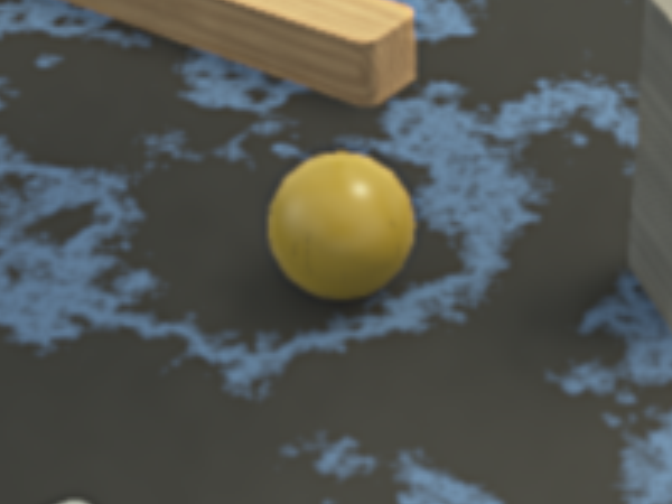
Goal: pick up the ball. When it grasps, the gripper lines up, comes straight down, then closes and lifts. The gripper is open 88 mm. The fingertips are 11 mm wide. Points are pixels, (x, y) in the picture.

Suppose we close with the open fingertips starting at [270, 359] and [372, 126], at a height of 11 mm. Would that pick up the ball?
Yes
